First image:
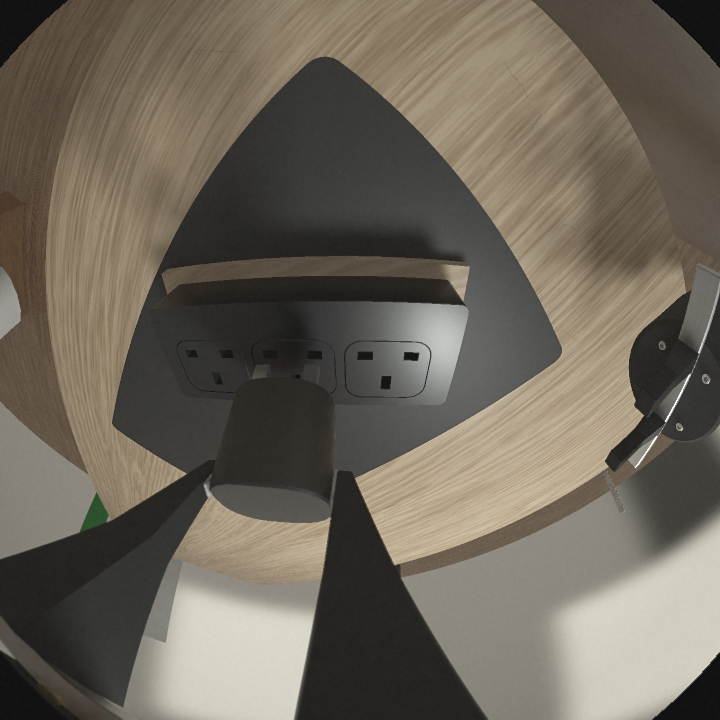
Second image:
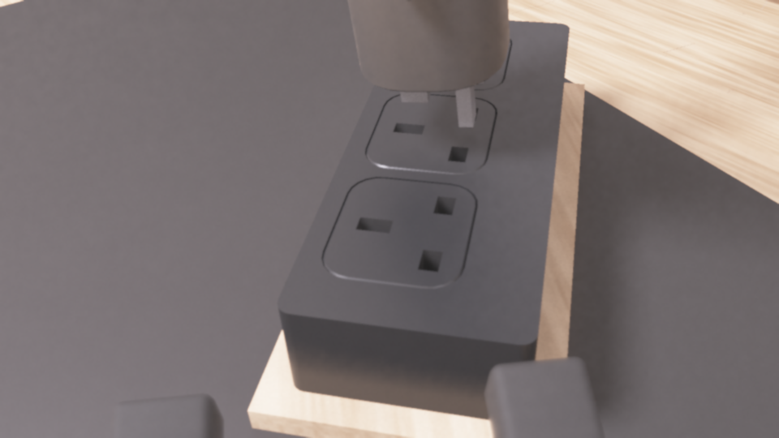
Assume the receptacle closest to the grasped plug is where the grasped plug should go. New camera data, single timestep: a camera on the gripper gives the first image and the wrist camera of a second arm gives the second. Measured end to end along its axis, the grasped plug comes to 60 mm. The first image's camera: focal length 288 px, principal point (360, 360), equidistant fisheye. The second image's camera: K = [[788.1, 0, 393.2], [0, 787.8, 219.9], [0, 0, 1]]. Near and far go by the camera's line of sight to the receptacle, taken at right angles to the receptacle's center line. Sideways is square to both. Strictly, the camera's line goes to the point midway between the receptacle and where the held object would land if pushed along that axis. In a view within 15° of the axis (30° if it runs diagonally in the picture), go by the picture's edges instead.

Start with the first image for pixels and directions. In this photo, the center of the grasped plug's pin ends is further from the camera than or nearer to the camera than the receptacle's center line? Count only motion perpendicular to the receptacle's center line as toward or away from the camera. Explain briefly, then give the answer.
The first image: tip at (290, 381), receptacle at (294, 370)
The second image: tip at (441, 100), receptacle at (433, 130)
Let g be the gap along the axis, d the offset away from the first image's camera, and s the offset to the right in the first image
s ≈ 0.0 mm
In the first image it looks 5.7 mm out along the axis: 0.67 g + 0.75 d = 5.7
In the second image it looks 2.5 mm across the axis (right is positive): -0.86 d - 0.5 s = 2.5
Solving: g = 11.8 mm, d = -2.9 mm
Final answer: Nearer
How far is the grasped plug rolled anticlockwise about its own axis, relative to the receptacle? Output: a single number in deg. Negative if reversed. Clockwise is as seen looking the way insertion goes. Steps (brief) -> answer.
Across its tip, its midline runs from (262, 381) to (321, 381)
Matched to the receptacle, that would run from (262, 381) to (321, 381)
So it's rolled about 0°
Final answer: 0
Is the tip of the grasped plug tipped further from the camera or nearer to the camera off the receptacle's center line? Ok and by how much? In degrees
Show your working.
Tip at (290, 381)
50 mm back along its center line: (274, 482)
If it were straight, that would be at (266, 477)
The difference has a component of 4.0 px further from the camera
At about 1.2 px/mm, that's 4.0 / 1.2 = 3.3 mm
Its rear end leans asin(3.3 / 50) = 4° that way, so its tip points nearer to the camera
Final answer: Nearer, 4°
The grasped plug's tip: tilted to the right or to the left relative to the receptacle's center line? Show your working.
Tip at (290, 381)
50 mm back along its center line: (274, 482)
If it were straight, that would be at (266, 477)
The difference has a component of 9.1 px to the right
At about 2.82 px/mm, that's 9.1 / 2.82 = 3.2 mm
Its rear end leans asin(3.2 / 50) = 4° that way, so its tip points to the left
Final answer: Left
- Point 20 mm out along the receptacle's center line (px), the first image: (286, 398)
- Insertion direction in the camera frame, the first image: [0.01, -0.61, 0.79]
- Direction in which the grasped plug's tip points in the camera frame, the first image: [-0.03, -0.68, 0.73]
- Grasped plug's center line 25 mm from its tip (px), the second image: (432, 23)
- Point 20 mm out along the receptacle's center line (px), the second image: (432, 73)
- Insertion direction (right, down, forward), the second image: [0.04, 0.76, 0.65]
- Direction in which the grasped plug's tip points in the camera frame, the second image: [0.13, 0.74, 0.66]
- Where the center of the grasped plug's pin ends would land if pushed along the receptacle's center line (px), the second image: (441, 133)
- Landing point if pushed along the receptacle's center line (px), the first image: (295, 365)
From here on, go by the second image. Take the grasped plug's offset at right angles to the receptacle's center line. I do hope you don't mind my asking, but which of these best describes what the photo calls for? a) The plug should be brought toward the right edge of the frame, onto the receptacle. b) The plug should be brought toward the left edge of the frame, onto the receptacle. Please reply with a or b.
b
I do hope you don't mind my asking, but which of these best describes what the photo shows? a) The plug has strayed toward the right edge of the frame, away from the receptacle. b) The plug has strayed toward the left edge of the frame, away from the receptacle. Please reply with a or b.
a
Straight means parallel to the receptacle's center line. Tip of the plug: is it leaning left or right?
Right.
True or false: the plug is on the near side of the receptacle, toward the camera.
True
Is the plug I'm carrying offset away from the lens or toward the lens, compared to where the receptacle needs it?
It's offset toward the lens.
